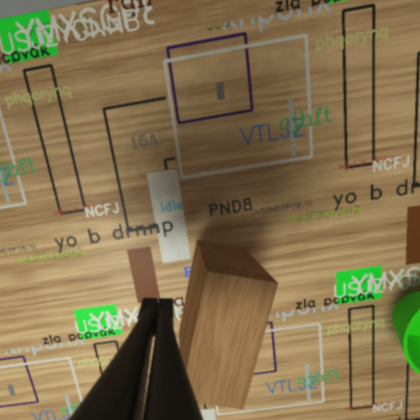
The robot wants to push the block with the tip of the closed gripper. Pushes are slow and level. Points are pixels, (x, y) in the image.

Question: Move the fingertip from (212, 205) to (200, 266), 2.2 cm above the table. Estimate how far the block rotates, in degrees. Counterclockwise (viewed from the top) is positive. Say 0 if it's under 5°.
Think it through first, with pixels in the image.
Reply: In the image, it goes mostly down.
The center of mass is at (216, 312). Projected to the push's height, it's at (213, 301).
The push's line passes left of the center of mass.
Pushing down, left of the center of mass, turns it counterclockwise.
Answer: 11
